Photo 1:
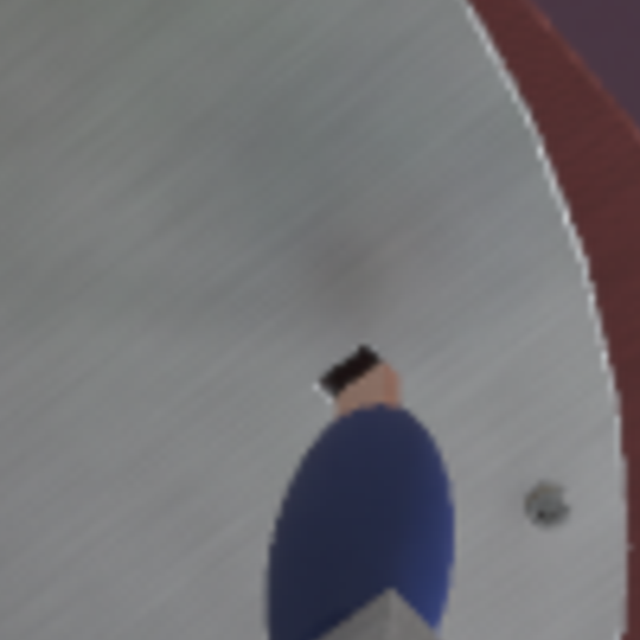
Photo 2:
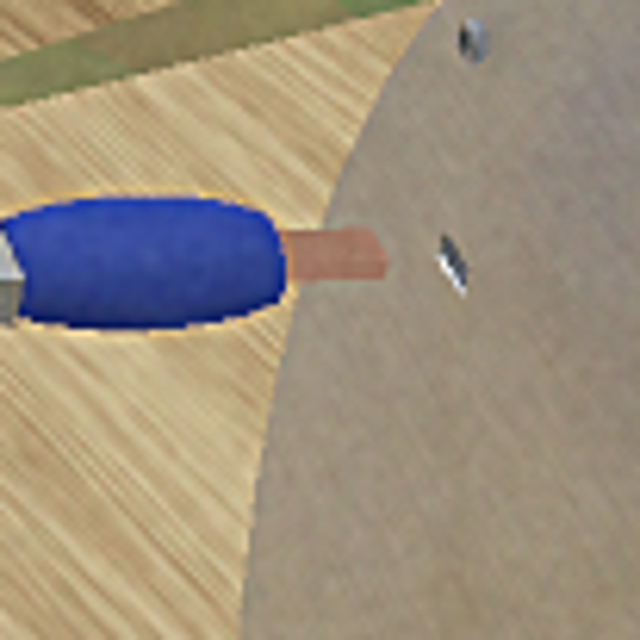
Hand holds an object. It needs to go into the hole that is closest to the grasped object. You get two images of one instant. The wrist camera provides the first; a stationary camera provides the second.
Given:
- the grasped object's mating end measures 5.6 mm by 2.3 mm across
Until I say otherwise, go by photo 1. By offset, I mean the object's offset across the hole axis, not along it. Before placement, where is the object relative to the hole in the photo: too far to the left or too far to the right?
It's too far to the right.
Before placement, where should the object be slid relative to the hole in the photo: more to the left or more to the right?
It should be slid more to the left.
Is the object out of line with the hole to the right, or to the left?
right
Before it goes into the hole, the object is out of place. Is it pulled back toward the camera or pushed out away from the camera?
Pulled back
